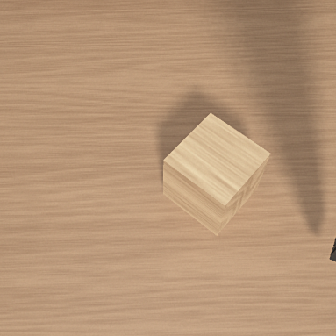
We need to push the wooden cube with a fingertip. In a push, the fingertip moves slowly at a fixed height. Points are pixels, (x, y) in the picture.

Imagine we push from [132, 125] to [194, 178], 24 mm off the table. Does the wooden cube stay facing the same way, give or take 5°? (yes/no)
no
